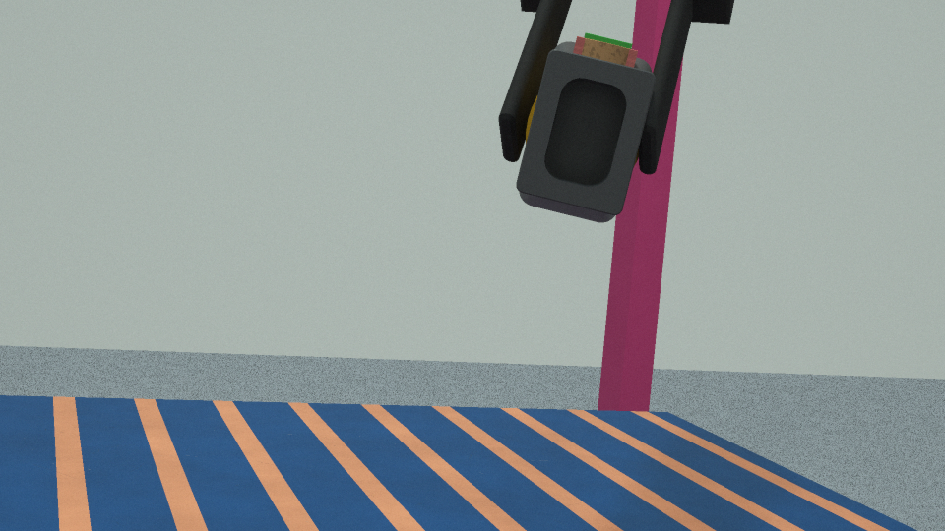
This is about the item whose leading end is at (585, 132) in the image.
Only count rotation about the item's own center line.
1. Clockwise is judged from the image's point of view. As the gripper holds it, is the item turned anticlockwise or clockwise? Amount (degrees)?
9° clockwise
